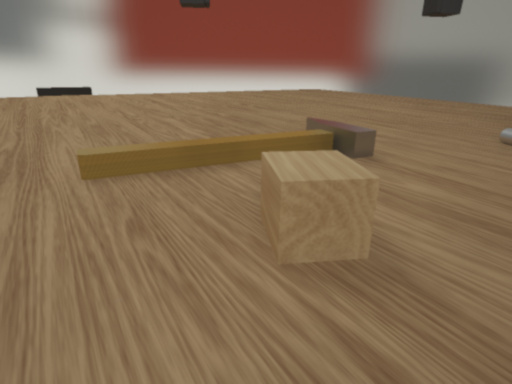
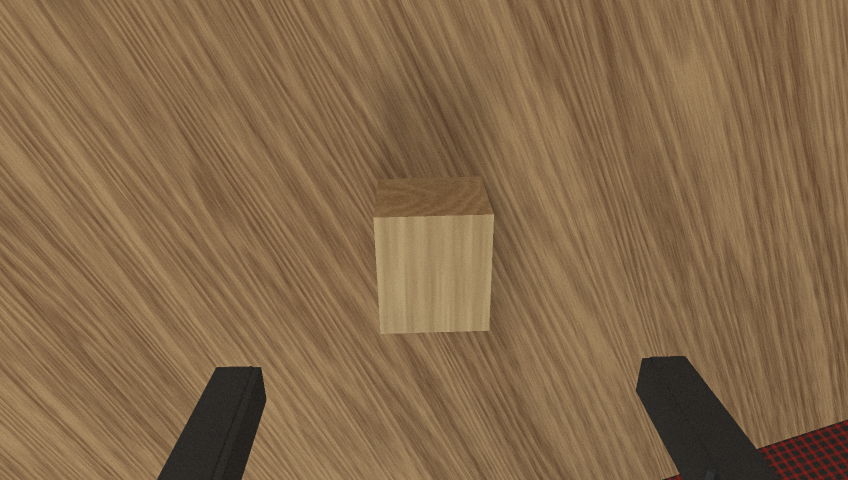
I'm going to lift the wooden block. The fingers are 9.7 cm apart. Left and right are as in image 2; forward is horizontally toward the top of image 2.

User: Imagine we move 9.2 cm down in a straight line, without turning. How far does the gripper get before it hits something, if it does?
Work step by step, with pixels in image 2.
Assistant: Path of the gripper's tip: [452, 378] to [435, 227]
Height above the table: 10.4 cm to 1.2 cm
Nothing is in the way.
Answer: All the way
